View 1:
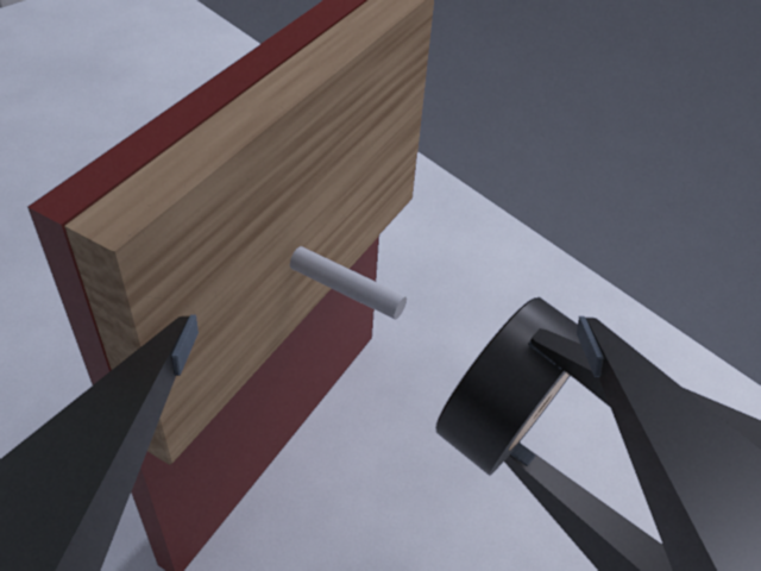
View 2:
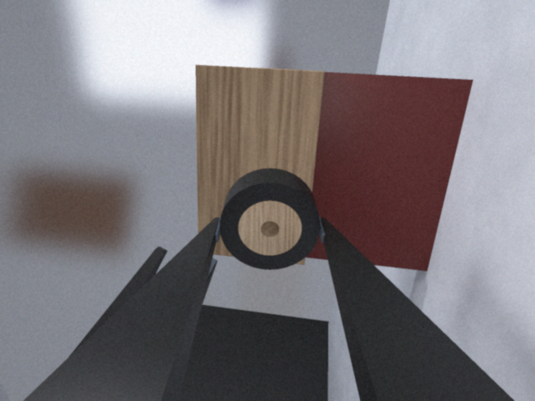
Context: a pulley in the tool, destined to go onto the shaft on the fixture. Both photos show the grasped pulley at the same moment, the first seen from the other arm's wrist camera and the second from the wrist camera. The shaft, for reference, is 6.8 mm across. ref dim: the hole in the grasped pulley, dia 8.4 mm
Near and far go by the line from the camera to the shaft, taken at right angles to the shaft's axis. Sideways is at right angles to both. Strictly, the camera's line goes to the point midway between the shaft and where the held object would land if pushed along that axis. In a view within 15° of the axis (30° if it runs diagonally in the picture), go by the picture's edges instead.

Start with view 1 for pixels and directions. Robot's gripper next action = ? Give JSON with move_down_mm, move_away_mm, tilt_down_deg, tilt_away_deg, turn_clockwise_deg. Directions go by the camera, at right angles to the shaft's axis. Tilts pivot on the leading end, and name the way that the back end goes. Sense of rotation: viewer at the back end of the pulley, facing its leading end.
{"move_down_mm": -3.3, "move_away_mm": -8.3, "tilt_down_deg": -11, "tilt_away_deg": -1, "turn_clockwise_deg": 0}
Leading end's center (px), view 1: (487,364)
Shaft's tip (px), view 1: (400,308)
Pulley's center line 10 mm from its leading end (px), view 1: (517,387)
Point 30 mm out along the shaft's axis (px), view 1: (501,357)
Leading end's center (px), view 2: (270,210)
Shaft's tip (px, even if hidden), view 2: (261,198)
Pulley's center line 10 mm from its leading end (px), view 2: (270,220)
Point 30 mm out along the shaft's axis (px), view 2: (251,216)
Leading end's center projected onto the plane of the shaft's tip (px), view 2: (276,195)
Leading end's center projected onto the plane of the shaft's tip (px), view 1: (402,322)
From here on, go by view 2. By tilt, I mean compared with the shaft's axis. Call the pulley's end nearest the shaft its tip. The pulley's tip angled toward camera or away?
toward
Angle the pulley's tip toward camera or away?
away
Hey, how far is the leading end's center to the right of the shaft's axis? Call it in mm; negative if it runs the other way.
7.1
